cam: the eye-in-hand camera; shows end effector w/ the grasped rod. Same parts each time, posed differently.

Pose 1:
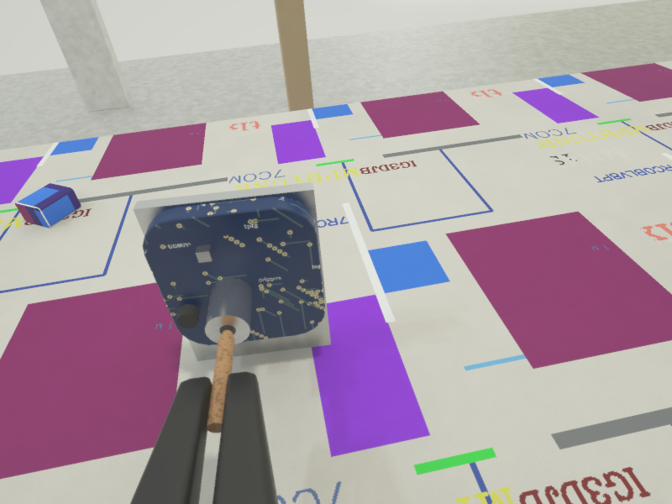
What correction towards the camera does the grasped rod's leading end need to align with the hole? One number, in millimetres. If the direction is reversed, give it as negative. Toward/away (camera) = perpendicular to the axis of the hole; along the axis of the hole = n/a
0.0
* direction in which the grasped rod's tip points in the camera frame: [-0.10, -0.62, 0.77]
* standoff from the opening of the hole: 1.0 mm

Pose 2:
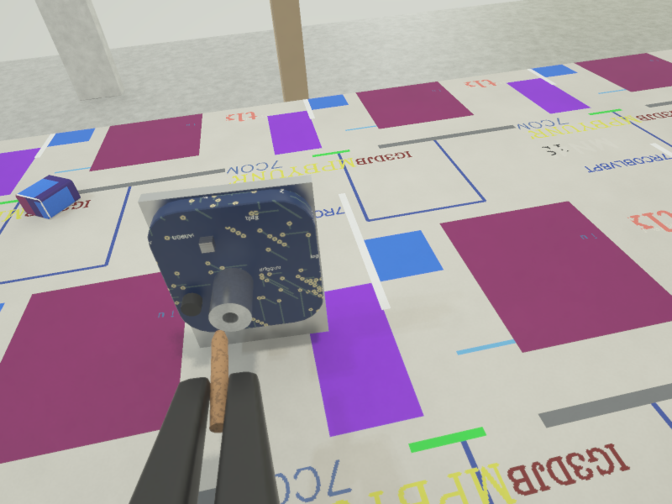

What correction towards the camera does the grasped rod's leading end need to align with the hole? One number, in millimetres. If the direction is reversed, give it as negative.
-1.2
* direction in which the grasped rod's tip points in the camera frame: [-0.19, -0.63, 0.75]
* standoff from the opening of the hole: 7.0 mm

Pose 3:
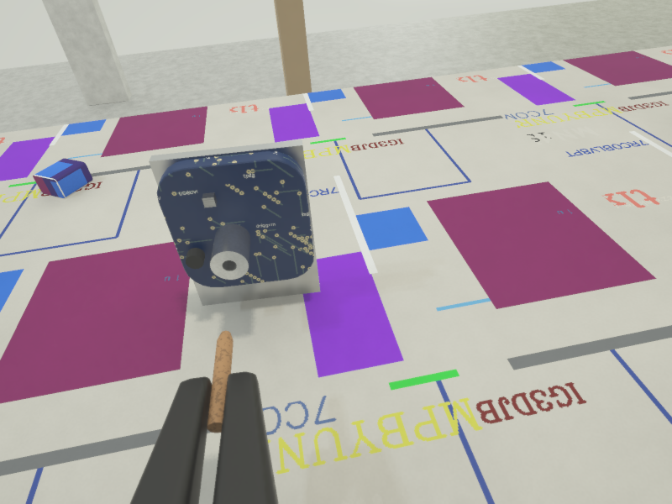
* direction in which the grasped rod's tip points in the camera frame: [-0.13, -0.61, 0.78]
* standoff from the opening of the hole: 28.8 mm

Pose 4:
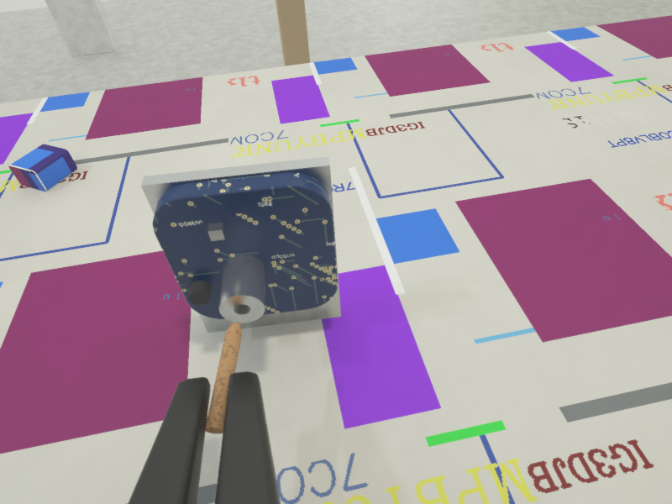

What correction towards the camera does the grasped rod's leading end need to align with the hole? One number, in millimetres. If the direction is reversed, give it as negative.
2.3
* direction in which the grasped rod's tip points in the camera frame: [0.03, -0.76, 0.64]
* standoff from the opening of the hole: 3.6 mm

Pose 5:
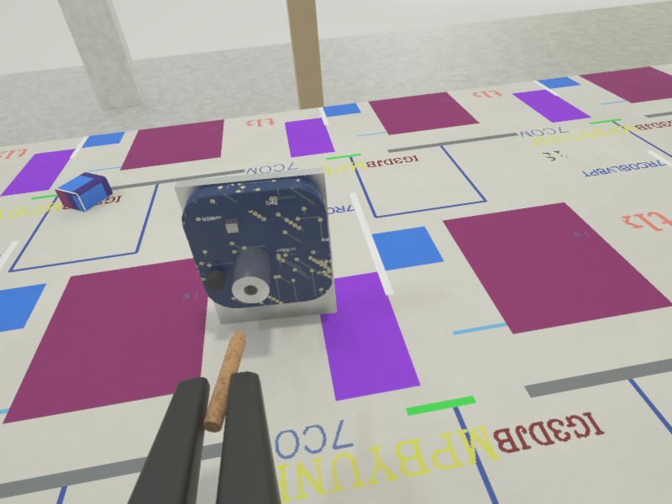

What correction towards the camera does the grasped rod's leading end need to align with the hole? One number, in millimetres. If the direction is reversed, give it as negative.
-7.2
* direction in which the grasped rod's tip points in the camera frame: [0.05, -0.60, 0.80]
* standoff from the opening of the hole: 25.2 mm

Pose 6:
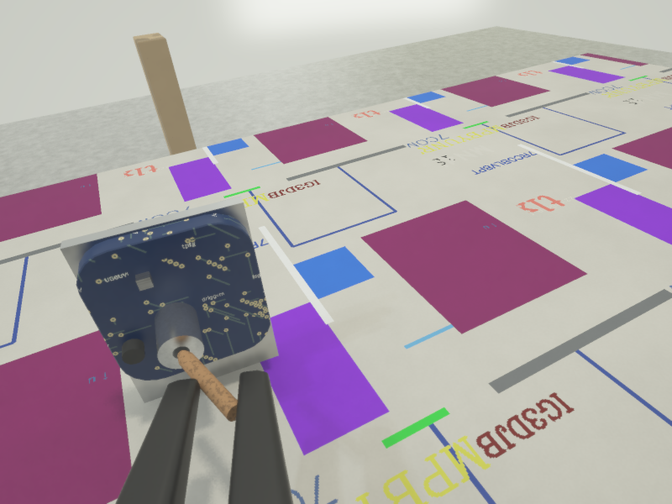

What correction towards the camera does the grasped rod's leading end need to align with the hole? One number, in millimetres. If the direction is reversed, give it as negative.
-1.6
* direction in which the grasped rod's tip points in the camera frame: [-0.67, -0.32, 0.67]
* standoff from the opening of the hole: 2.5 mm

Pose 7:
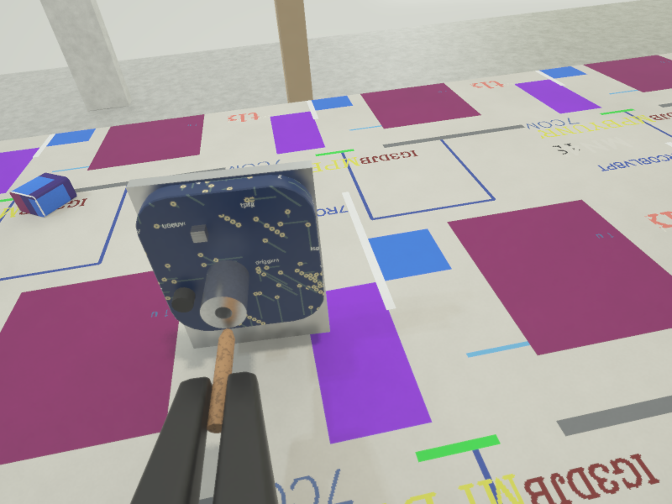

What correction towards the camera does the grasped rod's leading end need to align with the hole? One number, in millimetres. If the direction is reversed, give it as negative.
5.7
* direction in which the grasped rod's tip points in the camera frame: [-0.10, -0.65, 0.76]
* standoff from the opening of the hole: 1.5 mm
